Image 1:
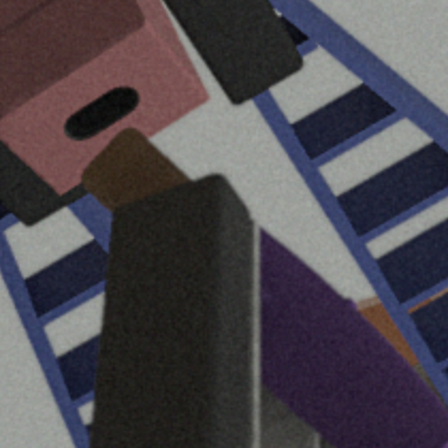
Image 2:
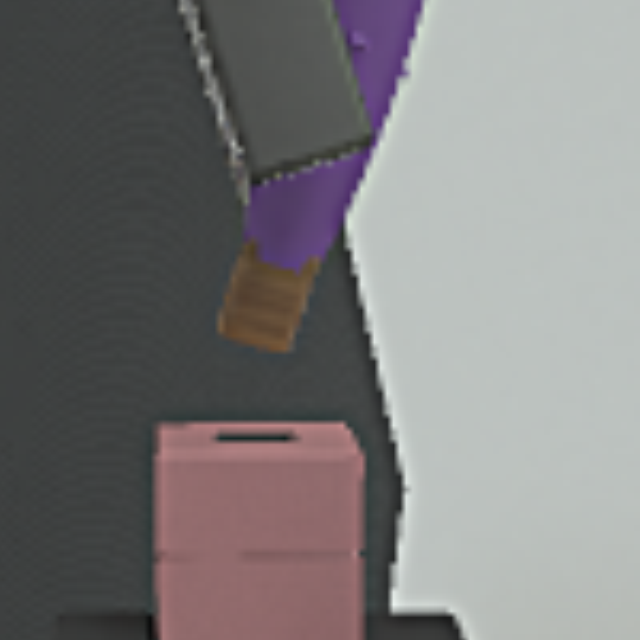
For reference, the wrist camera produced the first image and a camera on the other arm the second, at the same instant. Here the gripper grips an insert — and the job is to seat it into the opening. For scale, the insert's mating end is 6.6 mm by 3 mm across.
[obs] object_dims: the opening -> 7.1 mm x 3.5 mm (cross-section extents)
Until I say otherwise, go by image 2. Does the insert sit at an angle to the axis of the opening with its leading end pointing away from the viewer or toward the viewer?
Away
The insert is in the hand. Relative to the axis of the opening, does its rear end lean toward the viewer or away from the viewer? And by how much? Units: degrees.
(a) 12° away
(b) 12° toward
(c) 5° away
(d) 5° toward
b
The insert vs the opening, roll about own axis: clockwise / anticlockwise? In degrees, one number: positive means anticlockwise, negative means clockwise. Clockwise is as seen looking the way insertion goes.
0
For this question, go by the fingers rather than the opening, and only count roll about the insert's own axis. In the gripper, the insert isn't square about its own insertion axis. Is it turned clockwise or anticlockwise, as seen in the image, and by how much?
anticlockwise, 8°
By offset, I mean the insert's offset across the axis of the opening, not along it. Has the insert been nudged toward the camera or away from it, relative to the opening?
Away from it
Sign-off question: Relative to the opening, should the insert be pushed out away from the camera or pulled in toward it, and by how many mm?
In toward the camera, 3.3 mm
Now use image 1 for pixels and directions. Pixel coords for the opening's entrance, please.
(101, 113)
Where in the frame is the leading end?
(108, 155)
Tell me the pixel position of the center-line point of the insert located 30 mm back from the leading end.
(357, 391)
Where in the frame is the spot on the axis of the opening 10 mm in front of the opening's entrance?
(136, 192)
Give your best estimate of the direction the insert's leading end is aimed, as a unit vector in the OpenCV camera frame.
[-0.67, -0.59, 0.44]
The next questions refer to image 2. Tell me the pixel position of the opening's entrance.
(255, 436)
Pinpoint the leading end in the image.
(252, 339)
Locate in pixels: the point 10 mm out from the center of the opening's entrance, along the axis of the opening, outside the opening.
(255, 317)
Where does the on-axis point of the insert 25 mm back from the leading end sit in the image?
(349, 53)
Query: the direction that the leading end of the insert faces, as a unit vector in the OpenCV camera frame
[-0.31, 0.83, 0.47]
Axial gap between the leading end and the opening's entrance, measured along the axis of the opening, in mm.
7.7 mm
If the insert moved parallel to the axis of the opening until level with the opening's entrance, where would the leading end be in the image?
(251, 429)
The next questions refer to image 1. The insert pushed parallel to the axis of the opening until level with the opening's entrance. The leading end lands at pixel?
(82, 95)
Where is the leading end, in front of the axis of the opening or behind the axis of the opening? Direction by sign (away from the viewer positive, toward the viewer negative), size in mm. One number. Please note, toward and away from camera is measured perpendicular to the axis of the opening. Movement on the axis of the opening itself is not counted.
-3.1
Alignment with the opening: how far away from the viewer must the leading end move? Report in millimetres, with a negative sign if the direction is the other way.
+3.1
